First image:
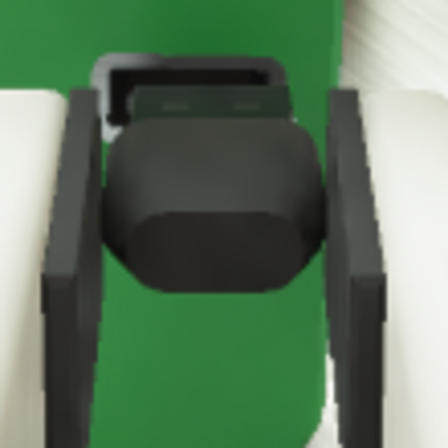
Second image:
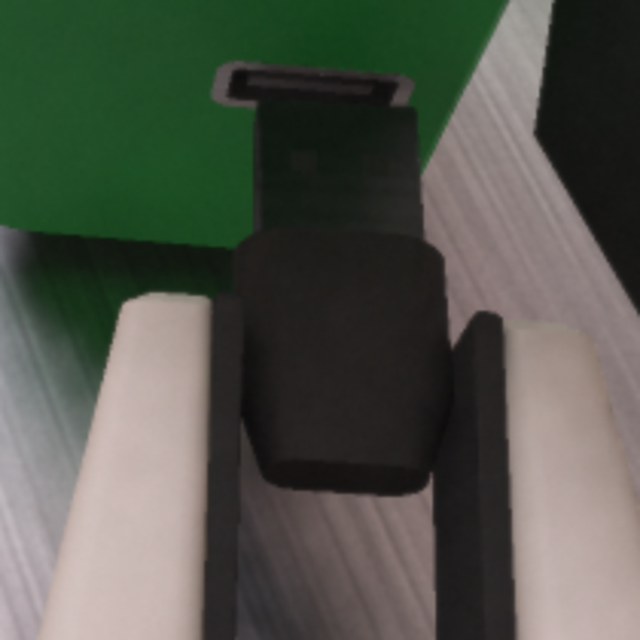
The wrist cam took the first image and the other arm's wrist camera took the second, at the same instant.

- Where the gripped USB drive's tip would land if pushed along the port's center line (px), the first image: [211, 102]
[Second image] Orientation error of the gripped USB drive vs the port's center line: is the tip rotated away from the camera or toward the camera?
Away
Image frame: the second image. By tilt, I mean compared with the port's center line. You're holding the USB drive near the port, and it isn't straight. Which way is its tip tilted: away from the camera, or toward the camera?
away
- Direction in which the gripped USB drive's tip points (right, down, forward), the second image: [0.08, -0.80, 0.59]
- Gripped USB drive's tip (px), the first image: [211, 113]
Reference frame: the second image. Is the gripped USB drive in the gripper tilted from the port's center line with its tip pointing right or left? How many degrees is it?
Left, 1°
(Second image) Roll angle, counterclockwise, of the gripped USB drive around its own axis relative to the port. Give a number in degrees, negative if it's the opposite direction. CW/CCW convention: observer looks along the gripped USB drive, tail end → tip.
+1
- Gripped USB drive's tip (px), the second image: [333, 115]
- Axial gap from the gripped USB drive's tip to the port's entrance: 2 mm
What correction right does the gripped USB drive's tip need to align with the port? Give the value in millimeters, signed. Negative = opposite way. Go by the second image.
-2
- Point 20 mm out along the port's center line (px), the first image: [185, 219]
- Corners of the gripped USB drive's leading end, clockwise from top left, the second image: [258, 94], [417, 104], [407, 136], [252, 126]
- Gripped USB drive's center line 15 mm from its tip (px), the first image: [213, 177]
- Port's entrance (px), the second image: [311, 89]
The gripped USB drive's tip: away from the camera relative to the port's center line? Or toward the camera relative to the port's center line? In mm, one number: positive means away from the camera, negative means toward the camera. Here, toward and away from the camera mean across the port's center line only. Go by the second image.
+1
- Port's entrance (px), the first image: [189, 99]
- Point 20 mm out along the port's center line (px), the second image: [309, 336]
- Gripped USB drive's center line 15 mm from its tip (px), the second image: [339, 289]
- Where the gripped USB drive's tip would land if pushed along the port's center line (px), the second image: [333, 93]
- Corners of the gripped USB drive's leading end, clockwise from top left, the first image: [133, 85], [289, 84], [289, 141], [133, 141]
